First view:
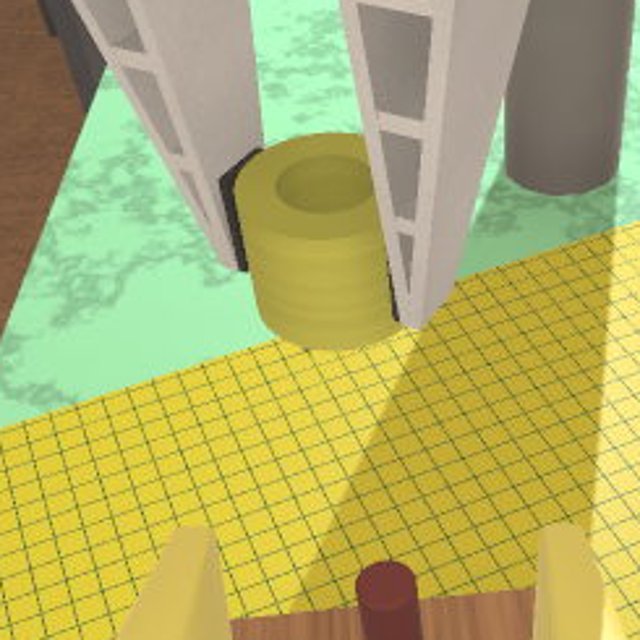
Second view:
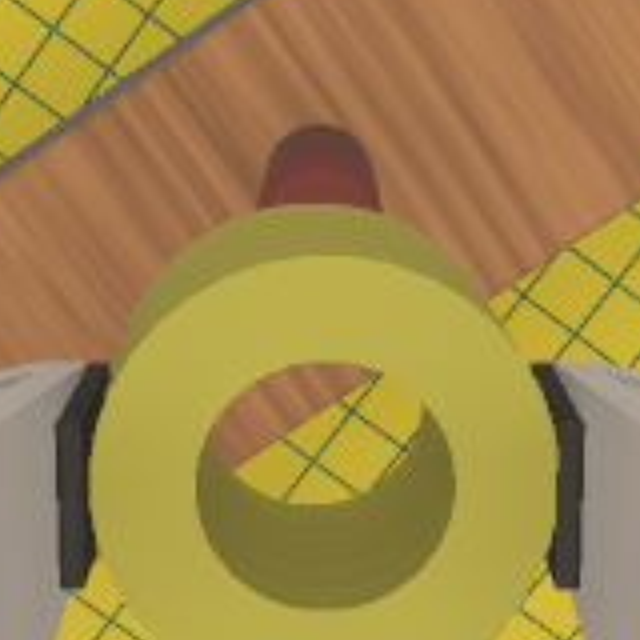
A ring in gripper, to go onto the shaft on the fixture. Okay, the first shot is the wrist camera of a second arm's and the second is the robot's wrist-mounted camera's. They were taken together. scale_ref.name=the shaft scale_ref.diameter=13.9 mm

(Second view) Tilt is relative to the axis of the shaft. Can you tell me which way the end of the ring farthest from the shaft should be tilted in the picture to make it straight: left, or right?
Left
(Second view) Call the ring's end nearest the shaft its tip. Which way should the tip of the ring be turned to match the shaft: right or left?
Right
